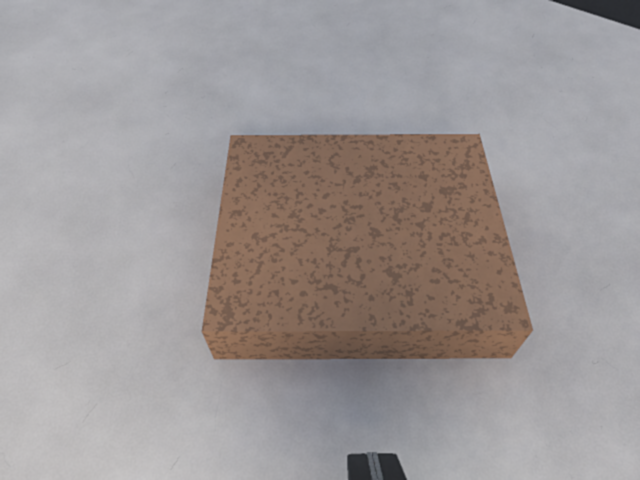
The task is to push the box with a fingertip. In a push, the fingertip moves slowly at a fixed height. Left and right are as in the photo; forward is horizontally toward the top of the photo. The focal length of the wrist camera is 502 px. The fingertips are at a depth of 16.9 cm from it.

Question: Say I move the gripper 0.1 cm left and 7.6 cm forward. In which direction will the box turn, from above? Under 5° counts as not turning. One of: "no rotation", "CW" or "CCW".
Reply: no rotation

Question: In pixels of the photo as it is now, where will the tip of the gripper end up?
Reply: (357, 268)

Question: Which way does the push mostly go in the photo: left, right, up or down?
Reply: up

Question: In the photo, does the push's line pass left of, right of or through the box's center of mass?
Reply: Through it

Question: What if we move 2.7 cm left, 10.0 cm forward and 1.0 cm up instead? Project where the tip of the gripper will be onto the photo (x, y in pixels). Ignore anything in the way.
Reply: (298, 209)

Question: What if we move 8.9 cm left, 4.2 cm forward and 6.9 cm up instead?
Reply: (55, 240)
